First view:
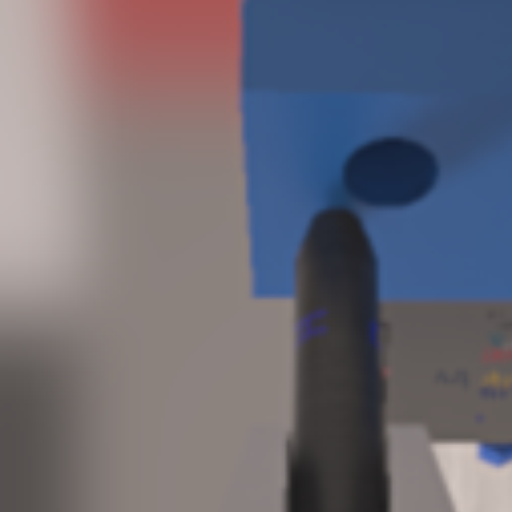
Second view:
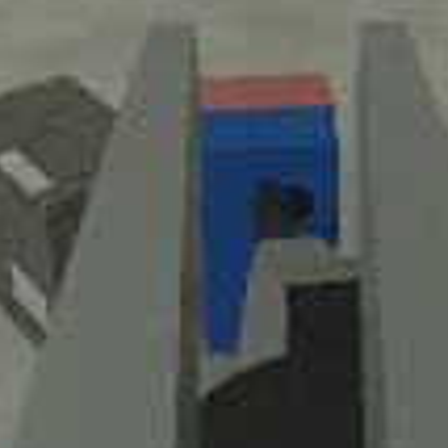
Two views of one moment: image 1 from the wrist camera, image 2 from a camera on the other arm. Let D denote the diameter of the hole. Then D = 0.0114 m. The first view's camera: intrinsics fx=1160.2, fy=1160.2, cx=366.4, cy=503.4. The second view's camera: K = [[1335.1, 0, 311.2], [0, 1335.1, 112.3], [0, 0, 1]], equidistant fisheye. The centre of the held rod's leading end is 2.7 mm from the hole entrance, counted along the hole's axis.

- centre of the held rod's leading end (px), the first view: [336, 226]
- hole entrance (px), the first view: [390, 174]
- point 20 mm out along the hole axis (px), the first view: [397, 308]
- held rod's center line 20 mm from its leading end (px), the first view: [337, 359]
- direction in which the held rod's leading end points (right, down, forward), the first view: [-0.02, -0.86, 0.50]
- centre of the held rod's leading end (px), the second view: [268, 190]
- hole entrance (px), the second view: [291, 204]
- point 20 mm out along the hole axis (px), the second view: [299, 250]
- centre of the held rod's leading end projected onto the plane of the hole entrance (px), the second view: [267, 184]
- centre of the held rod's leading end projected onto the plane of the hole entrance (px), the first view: [336, 210]
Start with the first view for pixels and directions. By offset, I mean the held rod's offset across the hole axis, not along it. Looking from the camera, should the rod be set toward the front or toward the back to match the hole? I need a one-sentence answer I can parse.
It should be set toward the front.
